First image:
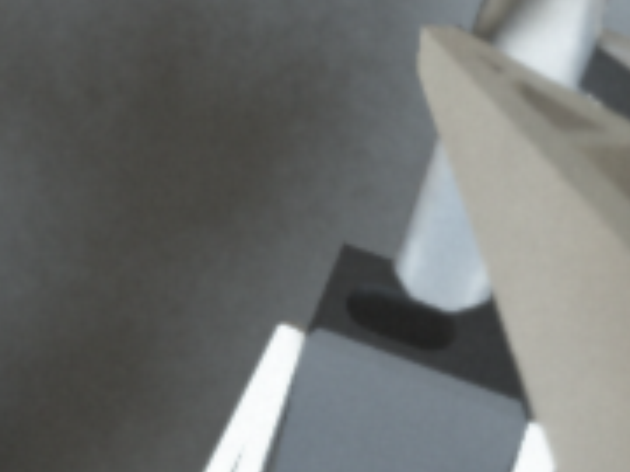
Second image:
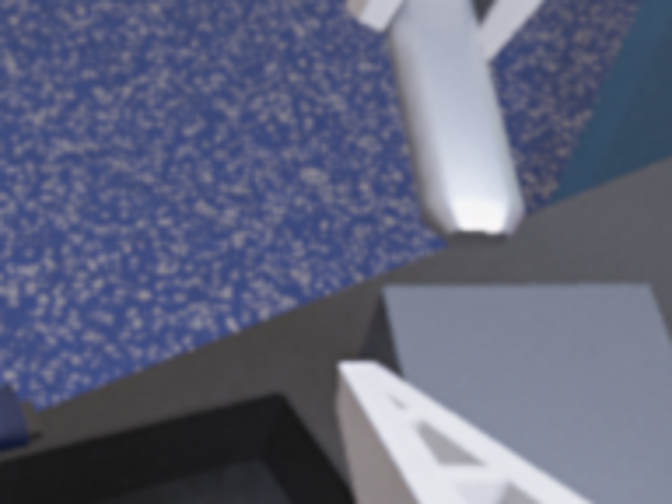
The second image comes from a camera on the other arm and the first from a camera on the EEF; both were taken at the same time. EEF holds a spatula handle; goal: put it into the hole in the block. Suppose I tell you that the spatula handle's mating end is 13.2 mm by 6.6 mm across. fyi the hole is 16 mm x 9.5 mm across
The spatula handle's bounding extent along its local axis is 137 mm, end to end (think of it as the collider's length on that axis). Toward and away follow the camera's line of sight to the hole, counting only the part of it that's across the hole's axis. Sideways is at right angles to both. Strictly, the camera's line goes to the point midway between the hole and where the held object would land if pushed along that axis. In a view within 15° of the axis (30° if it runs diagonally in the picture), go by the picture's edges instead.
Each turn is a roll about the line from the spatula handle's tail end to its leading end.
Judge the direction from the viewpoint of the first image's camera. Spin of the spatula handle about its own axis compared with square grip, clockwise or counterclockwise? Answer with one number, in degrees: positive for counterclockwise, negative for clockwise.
-25
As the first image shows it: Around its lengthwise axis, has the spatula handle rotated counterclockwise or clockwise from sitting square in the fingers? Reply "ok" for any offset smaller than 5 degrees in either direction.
clockwise
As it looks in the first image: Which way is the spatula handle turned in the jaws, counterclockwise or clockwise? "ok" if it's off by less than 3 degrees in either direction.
clockwise
